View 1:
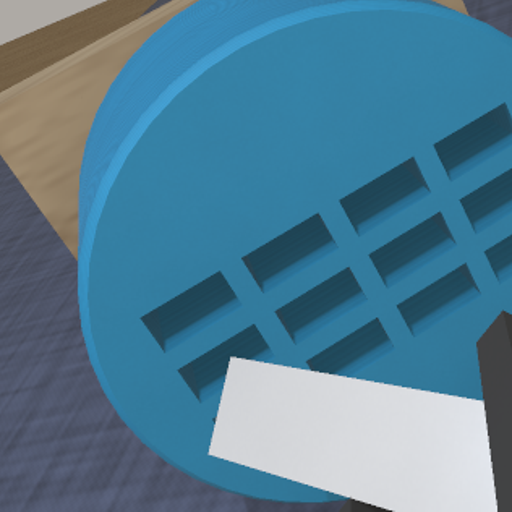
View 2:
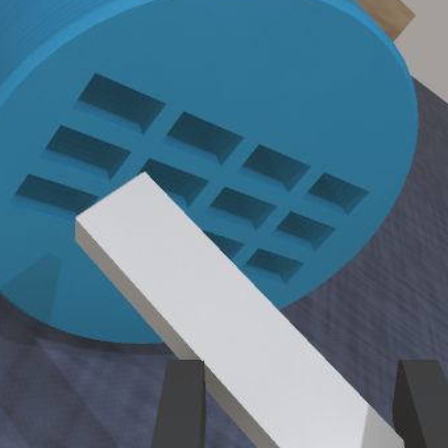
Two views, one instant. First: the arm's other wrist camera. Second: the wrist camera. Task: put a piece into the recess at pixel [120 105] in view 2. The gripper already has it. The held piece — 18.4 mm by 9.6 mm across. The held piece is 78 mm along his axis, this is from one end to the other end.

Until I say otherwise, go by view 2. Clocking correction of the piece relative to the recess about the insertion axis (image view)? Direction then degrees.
CW 35 deg
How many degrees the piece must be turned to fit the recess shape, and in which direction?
35° clockwise
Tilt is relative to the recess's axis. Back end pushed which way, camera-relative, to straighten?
Toward the camera.
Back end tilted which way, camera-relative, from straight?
Away from the camera.
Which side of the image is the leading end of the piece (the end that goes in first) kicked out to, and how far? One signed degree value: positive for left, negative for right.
26°
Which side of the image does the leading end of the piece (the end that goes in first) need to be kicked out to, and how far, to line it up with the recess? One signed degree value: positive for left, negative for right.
-26°
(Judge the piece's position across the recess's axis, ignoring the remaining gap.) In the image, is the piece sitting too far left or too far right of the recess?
Left
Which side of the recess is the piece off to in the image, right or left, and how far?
Left, 7.9 mm
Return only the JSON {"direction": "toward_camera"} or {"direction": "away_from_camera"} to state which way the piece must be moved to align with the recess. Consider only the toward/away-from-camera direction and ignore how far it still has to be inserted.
{"direction": "toward_camera"}
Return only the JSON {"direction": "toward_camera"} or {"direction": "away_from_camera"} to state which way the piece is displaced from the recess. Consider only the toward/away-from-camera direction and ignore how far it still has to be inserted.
{"direction": "away_from_camera"}
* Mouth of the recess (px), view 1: (192, 312)
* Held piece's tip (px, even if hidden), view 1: (237, 407)
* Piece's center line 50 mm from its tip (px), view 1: (432, 453)
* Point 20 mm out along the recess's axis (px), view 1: (204, 361)
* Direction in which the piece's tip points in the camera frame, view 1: [-0.73, 0.07, 0.68]
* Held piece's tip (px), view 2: (108, 204)
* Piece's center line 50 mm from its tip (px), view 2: (272, 382)
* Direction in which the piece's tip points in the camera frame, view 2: [-0.69, -0.65, 0.31]
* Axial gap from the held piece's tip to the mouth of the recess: 21.3 mm
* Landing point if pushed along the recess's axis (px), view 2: (95, 144)
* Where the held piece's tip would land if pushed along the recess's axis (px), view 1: (221, 351)
